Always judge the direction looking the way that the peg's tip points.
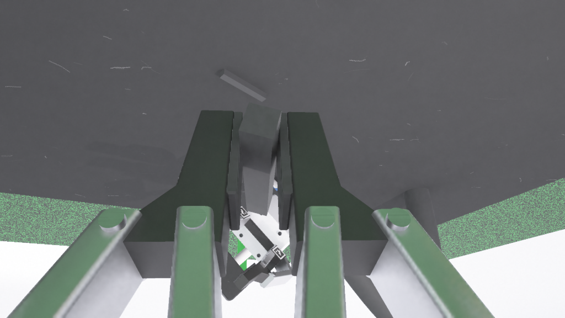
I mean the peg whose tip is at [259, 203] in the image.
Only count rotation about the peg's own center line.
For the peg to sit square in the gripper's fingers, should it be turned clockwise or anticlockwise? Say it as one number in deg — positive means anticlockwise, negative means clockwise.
15.5
